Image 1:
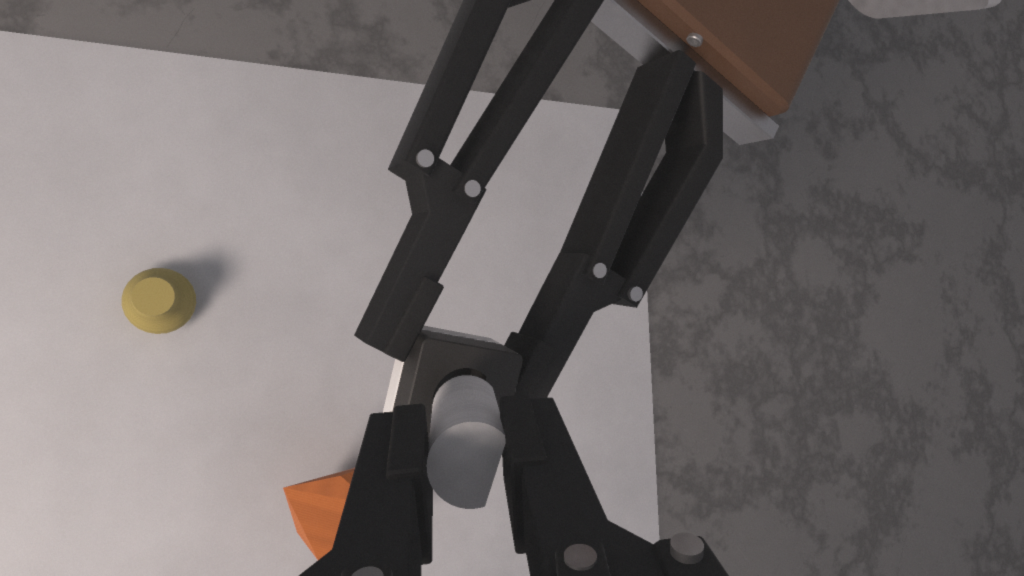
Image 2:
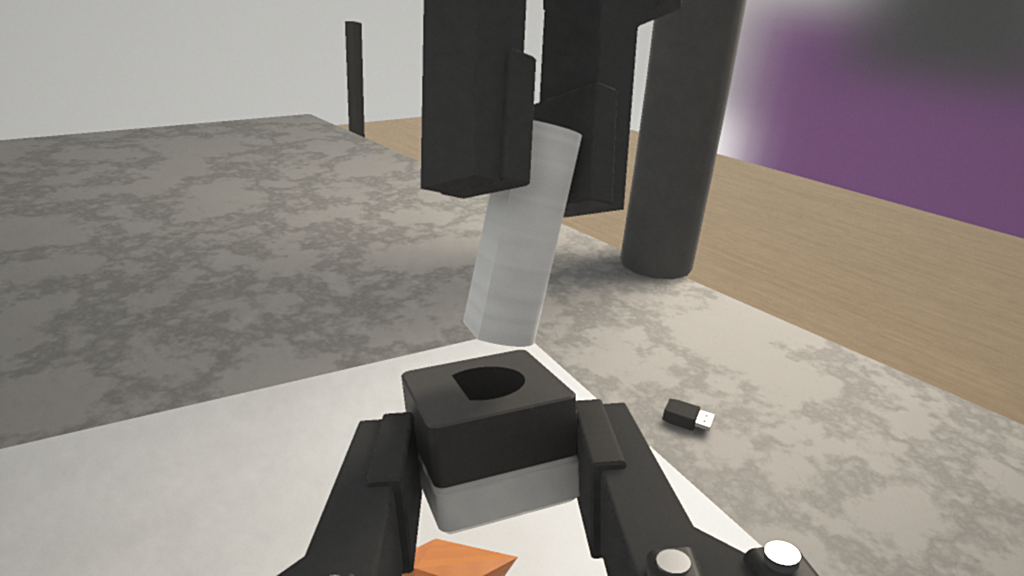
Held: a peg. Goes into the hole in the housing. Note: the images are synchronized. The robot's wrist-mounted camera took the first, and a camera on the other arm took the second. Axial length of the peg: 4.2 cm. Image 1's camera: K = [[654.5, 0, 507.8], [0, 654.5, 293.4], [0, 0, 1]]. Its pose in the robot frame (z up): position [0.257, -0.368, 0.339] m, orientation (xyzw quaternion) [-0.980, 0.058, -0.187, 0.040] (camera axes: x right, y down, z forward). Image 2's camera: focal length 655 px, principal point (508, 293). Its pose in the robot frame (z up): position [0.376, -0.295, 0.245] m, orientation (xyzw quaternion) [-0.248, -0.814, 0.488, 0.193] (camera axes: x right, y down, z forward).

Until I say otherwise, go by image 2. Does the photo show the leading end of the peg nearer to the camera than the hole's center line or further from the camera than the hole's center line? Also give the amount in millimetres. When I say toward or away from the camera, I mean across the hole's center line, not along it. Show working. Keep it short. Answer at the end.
Image 2: tip at (493, 333), hole at (483, 382)
Image 1: tip at (466, 408), hole at (463, 399)
Let g be the gap along the axis, d the offset away from image 2's camera, and s the offset to the right in image 2
s ≈ 2.8 mm
In image 2 it looks 9.6 mm out along the axis: 0.92 g + 0.39 d = 9.6
In image 1 it looks 1.2 mm across the axis (down is positive): 0.97 d + 0.25 s = 1.2
Solving: g = 10.2 mm, d = 0.5 mm
Answer: further, 0.5 mm

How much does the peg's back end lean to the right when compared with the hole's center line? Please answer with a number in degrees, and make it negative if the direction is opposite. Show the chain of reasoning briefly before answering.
Tip at (493, 333)
30 mm back along its center line: (524, 187)
If it were straight, that would be at (480, 185)
The difference has a component of 44.4 px to the right
At about 5.15 px/mm, that's 44.4 / 5.15 = 8.6 mm
Its back end leans asin(8.6 / 30) = 17° that way, so its tip points to the left
Answer: +17

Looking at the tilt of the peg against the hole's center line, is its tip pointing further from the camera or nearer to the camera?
nearer

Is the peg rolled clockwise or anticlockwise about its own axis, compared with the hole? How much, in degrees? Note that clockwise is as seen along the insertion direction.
clockwise, 4 degrees
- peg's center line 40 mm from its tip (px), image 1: (471, 461)
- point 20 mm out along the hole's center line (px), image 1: (489, 422)
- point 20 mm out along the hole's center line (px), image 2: (475, 289)
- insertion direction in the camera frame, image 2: [0.07, 0.96, 0.27]
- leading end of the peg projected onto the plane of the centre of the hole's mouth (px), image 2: (496, 380)
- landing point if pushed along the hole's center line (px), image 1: (453, 397)

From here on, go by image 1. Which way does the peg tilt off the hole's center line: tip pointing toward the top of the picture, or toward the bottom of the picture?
down

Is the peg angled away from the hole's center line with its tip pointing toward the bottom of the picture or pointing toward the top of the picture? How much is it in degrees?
down, 4 degrees

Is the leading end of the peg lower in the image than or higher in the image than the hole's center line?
higher

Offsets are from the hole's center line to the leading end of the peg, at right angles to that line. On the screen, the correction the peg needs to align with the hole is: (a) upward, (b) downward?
(b) downward
